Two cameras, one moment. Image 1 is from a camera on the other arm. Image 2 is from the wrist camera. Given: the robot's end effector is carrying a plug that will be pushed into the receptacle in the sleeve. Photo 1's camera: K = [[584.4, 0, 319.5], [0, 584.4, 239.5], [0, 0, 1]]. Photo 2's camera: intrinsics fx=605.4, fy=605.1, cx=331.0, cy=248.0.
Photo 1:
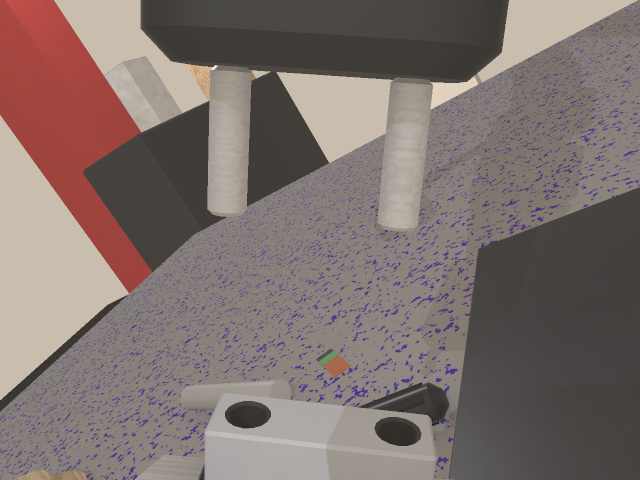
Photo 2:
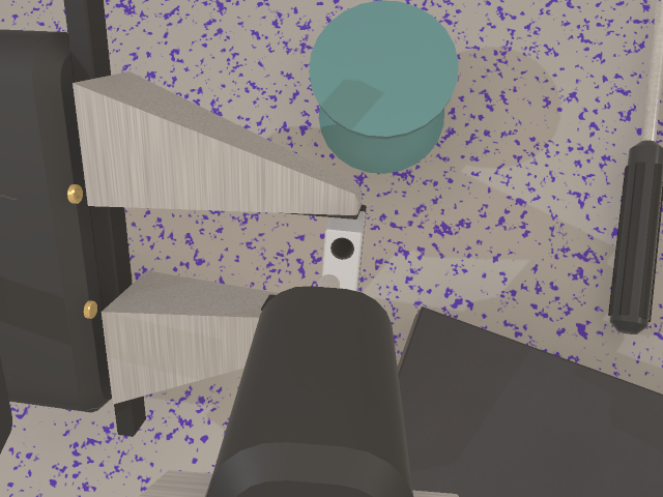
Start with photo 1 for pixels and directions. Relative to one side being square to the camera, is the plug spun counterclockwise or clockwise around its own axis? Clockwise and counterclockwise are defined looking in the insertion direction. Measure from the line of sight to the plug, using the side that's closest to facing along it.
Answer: clockwise
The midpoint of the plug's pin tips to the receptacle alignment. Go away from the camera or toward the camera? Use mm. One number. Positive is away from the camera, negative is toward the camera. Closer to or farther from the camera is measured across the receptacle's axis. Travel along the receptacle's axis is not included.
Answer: 0.6
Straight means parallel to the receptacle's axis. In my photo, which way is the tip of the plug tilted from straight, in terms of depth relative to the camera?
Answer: Toward the camera
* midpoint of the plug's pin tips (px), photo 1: (311, 220)
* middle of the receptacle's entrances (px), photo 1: (322, 422)
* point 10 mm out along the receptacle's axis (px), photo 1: (327, 351)
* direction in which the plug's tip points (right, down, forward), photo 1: [-0.07, 0.97, 0.25]
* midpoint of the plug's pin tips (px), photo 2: (325, 324)
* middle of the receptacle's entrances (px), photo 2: (339, 283)
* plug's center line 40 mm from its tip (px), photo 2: (314, 456)
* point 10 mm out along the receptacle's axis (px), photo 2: (335, 301)
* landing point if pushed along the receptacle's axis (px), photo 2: (337, 272)
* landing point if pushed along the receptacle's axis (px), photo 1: (298, 423)
